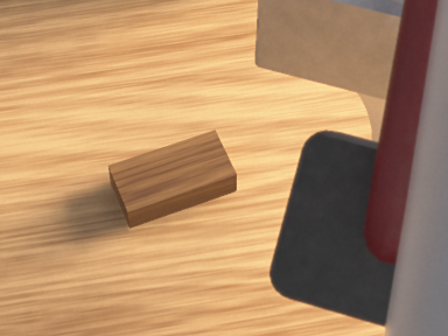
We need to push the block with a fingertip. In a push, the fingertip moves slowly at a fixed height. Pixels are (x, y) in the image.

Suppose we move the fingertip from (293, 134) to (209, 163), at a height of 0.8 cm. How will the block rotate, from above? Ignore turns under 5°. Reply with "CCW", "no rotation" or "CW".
no rotation

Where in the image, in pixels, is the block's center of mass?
(172, 178)

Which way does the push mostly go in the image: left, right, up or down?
left
